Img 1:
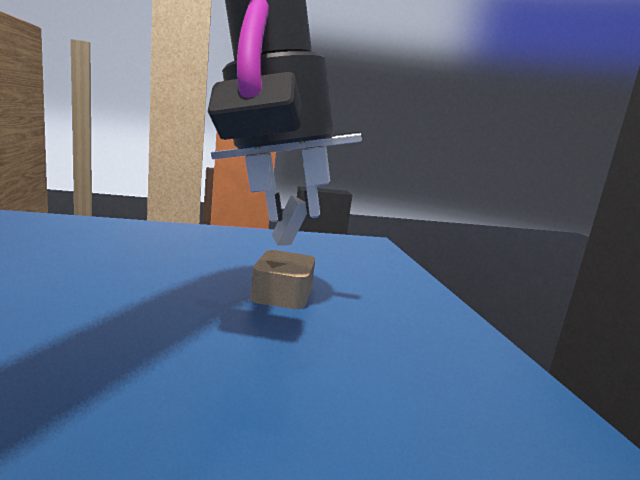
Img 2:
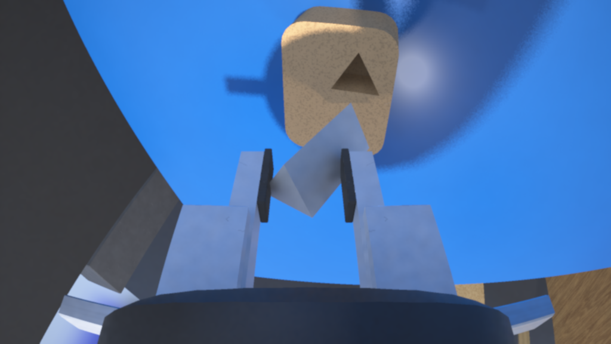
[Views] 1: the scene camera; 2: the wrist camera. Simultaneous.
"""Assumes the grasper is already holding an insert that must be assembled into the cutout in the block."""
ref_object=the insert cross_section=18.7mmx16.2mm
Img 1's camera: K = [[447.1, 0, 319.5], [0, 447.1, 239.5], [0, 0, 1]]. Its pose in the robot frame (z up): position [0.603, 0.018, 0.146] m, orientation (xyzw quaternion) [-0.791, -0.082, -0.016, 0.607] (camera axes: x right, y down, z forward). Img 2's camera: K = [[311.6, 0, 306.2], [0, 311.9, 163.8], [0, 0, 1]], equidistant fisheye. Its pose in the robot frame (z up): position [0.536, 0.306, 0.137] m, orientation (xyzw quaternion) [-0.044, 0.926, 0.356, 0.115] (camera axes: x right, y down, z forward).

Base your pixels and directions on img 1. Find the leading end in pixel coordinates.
[280, 241]

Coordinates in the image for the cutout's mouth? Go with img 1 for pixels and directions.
[275, 264]

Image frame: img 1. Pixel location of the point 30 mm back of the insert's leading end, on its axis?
[295, 210]

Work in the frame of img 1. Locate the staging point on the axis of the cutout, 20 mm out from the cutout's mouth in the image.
[277, 240]

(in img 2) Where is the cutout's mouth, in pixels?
[356, 79]

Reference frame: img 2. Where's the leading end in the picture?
[348, 127]

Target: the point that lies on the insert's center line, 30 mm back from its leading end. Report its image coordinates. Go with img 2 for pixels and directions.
[302, 174]

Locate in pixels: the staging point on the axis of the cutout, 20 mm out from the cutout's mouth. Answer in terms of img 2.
[349, 104]

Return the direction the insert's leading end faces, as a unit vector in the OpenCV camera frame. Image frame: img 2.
[0.55, -0.55, 0.62]

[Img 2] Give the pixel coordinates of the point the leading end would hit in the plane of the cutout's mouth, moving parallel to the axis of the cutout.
[353, 106]

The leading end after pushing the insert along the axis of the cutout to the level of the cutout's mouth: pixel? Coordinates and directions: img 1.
[278, 259]

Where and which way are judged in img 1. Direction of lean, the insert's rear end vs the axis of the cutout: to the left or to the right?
Right

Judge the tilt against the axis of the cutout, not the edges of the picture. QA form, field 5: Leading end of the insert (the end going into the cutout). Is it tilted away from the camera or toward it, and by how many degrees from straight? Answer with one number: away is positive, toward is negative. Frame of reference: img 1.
4°

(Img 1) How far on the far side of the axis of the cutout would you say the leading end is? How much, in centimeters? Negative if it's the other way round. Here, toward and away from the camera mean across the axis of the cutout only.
+1.22

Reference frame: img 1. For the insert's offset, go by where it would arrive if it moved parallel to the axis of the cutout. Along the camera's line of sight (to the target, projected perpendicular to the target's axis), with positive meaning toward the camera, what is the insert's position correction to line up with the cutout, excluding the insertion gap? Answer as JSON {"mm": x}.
{"mm": 12.2}

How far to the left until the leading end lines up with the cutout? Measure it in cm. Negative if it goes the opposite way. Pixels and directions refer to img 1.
+0.21

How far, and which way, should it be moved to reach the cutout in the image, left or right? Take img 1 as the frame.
2.1 mm left

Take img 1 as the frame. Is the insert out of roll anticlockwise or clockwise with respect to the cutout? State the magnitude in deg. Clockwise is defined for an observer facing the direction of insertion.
0°
